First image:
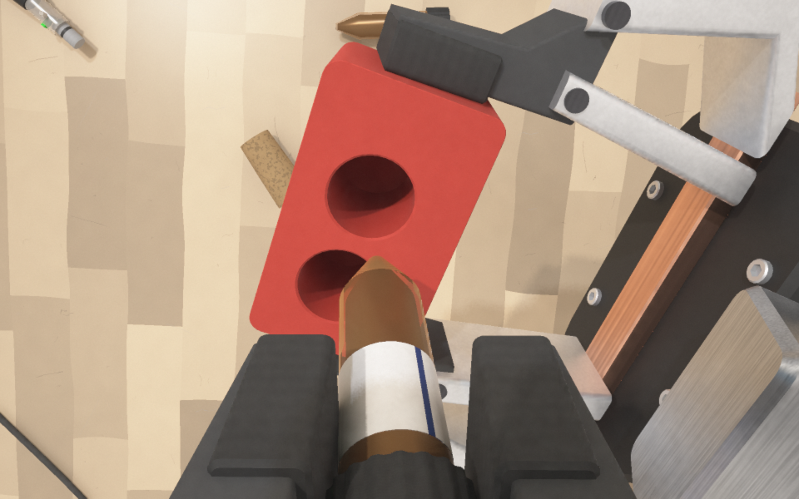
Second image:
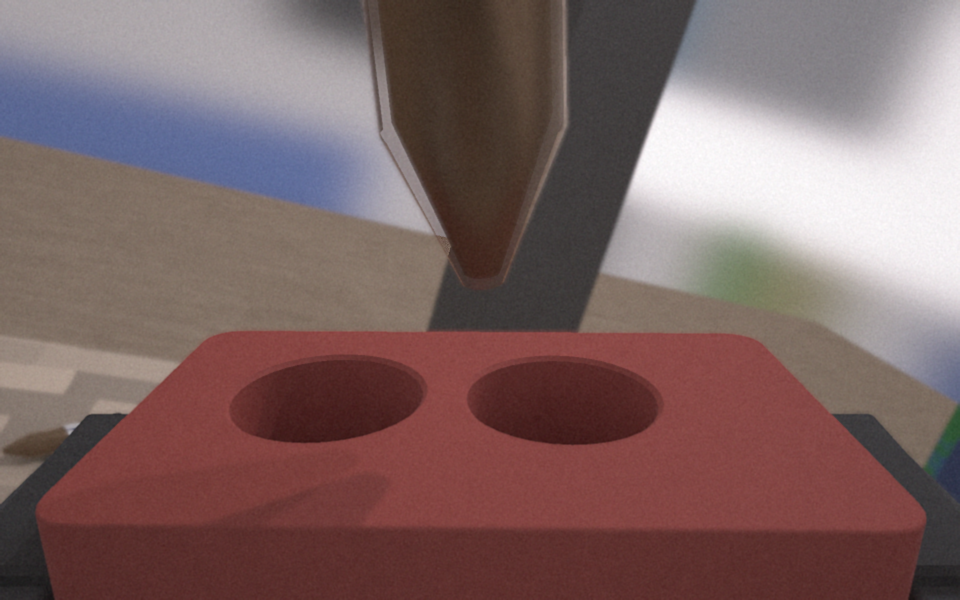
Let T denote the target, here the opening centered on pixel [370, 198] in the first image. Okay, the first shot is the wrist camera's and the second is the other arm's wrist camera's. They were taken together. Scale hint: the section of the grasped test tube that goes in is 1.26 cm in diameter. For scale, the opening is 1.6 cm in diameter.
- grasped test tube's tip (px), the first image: (376, 263)
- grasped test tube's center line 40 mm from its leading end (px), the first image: (394, 454)
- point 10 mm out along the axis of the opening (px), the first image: (367, 219)
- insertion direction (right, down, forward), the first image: [0.01, -0.43, 0.90]
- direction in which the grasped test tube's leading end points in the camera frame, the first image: [-0.08, -0.52, 0.85]
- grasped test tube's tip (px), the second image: (482, 281)
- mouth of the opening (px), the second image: (561, 394)
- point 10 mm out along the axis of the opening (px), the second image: (566, 280)
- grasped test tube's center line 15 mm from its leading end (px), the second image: (468, 71)
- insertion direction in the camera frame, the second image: [0.00, 0.95, 0.32]
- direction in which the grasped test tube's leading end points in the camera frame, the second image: [0.06, 0.90, 0.43]
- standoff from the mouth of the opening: 11 mm
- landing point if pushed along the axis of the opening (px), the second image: (482, 415)
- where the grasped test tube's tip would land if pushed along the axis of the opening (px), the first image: (379, 236)
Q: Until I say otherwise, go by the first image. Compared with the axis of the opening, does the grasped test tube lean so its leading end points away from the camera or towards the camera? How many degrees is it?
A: towards, 5°
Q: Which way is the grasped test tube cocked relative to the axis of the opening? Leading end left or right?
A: left
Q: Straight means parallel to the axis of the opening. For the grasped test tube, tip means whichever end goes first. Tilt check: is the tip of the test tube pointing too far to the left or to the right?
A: left
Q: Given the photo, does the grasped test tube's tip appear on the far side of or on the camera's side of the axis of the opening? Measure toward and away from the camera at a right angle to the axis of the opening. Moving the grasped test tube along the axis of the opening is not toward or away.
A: far side
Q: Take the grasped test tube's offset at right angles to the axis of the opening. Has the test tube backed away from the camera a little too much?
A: Yes
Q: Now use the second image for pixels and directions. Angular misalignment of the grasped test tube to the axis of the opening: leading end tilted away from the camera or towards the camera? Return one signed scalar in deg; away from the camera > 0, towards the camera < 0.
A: +7
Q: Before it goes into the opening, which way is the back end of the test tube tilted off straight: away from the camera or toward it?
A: The back end is tilted 7° toward the camera.
